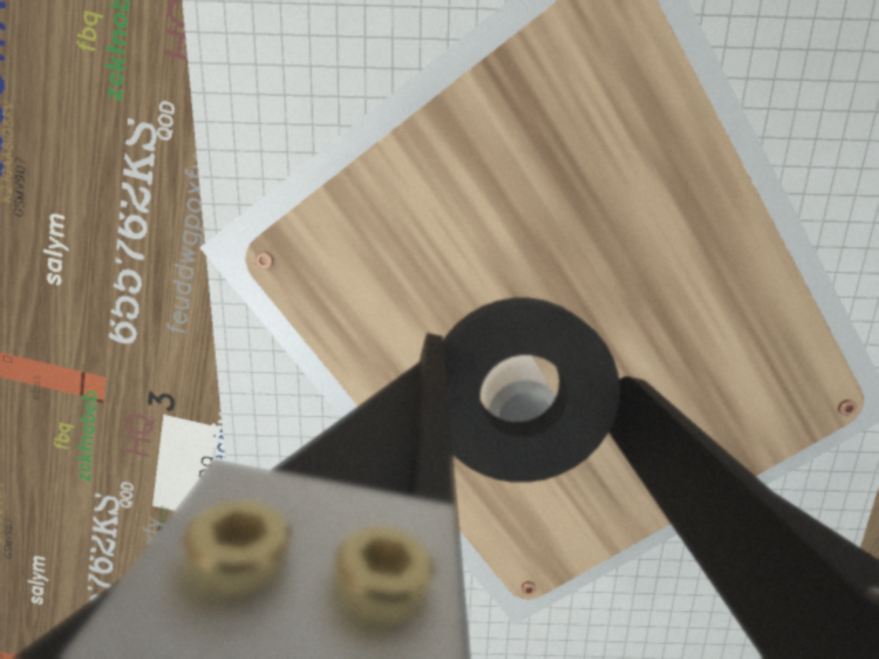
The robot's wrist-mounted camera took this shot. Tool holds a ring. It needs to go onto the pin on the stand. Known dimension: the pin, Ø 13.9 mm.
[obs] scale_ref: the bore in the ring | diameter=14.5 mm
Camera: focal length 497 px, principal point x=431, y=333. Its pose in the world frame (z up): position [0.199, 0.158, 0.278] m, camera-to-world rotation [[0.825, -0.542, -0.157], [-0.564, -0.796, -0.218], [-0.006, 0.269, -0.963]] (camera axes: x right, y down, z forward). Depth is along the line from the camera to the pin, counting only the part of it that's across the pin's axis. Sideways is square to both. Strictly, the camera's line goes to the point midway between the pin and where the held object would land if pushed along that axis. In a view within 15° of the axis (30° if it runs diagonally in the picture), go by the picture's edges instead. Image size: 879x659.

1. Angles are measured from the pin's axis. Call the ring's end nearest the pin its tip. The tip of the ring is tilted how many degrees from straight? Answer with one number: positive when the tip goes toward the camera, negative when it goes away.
-2°

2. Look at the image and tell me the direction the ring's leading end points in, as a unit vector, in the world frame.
[-0.01, -0.03, -1.00]

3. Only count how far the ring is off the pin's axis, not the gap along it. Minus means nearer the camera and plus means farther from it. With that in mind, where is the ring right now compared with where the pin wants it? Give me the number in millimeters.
-8.3 mm

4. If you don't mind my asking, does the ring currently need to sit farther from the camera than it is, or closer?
farther

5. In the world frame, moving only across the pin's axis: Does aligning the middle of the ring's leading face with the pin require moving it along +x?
No

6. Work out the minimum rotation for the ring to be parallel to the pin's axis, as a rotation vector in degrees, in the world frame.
[2, -1, 0]

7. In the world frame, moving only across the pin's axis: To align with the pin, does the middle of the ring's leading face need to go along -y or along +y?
-y

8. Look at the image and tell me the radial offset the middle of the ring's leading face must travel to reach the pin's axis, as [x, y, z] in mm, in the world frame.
[-2.6, -7.9, 0.0]

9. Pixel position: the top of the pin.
x=525, y=418

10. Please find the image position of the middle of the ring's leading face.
x=518, y=384

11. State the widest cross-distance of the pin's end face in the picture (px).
54

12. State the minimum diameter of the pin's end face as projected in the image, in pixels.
49

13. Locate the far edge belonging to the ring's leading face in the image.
x=549, y=457

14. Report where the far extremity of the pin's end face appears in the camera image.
x=535, y=440

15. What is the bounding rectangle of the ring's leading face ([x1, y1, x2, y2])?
[429, 297, 606, 464]

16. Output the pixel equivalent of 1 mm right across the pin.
5.3

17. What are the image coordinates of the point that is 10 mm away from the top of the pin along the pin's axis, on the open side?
x=536, y=443

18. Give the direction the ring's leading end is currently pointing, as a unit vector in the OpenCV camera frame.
[0.02, -0.24, 0.97]

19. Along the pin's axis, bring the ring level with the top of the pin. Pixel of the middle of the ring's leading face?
x=515, y=378

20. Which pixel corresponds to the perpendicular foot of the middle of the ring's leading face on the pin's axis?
x=528, y=425
